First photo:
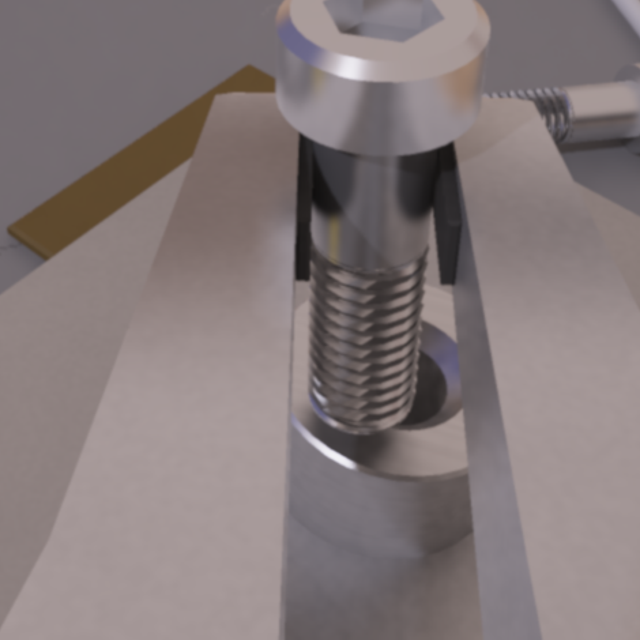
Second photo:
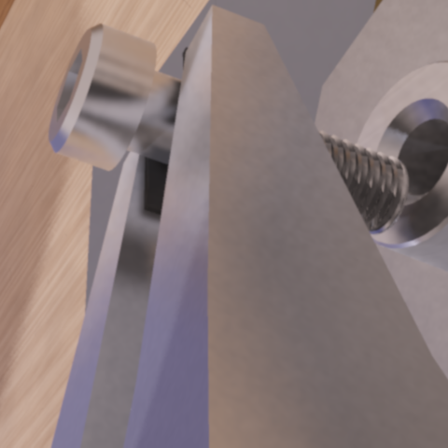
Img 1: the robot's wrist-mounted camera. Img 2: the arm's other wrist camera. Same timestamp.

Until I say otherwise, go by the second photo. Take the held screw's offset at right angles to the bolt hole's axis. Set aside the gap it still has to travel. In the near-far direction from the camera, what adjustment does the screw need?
Move it farther from the camera.
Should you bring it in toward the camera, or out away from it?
Out away from it
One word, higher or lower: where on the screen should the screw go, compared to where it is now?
higher
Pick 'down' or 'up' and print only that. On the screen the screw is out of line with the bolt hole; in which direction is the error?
down
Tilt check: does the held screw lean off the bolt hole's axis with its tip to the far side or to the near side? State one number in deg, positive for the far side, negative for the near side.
-6
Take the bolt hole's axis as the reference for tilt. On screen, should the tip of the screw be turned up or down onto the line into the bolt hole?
down
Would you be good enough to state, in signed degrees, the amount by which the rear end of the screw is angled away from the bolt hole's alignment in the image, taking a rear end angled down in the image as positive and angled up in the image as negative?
+3°
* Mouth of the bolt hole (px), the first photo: (398, 369)
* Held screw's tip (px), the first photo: (360, 394)
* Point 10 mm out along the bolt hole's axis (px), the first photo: (415, 299)
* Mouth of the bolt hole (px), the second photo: (412, 151)
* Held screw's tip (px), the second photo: (385, 197)
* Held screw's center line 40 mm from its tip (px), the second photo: (78, 88)
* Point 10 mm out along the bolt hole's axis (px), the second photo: (347, 123)
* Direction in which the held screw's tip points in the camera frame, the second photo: [0.93, 0.33, 0.18]
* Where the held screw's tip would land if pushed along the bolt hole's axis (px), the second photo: (403, 204)
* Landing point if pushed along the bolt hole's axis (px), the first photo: (356, 412)
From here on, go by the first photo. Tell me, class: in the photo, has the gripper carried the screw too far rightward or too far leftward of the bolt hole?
It has carried it too far leftward.
